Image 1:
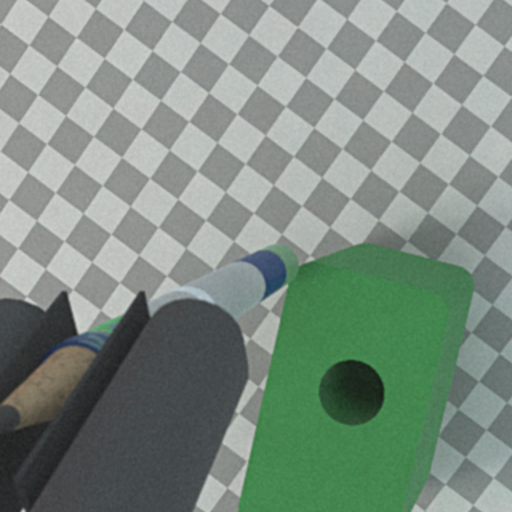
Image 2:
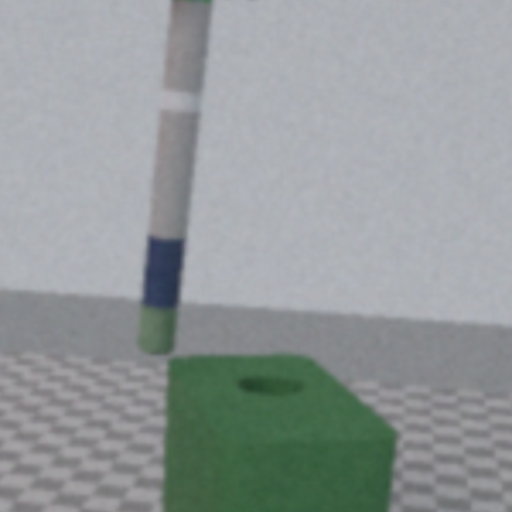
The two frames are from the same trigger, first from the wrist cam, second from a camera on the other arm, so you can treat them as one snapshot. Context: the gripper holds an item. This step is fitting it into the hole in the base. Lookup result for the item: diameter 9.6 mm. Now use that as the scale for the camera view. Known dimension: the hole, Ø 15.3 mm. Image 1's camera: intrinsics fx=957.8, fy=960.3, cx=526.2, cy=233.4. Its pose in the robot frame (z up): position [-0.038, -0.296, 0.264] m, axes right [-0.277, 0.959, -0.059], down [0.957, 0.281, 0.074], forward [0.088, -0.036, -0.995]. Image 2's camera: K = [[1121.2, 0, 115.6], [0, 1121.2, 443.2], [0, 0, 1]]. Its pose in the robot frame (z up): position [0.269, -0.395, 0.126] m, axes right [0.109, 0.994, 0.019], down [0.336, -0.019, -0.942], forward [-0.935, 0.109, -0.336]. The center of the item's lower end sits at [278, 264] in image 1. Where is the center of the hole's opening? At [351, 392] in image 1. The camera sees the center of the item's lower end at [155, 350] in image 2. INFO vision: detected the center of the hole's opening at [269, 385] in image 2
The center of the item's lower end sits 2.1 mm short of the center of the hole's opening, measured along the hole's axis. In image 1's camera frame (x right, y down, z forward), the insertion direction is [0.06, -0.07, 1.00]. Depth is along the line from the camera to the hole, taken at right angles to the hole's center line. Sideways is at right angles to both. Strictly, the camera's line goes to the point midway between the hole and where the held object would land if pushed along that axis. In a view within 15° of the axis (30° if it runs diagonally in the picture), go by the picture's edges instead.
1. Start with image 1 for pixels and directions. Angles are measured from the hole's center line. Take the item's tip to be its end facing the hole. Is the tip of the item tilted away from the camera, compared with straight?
Yes
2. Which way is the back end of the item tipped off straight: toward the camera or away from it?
The back end is tipped toward the camera.
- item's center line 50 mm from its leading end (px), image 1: [203, 306]
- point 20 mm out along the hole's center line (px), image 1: [328, 415]
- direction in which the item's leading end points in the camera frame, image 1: [0.00, -0.11, 0.99]
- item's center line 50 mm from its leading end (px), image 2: [177, 143]
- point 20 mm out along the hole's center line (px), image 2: [275, 300]
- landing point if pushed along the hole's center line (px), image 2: [154, 359]
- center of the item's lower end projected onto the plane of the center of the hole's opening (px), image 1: [281, 263]
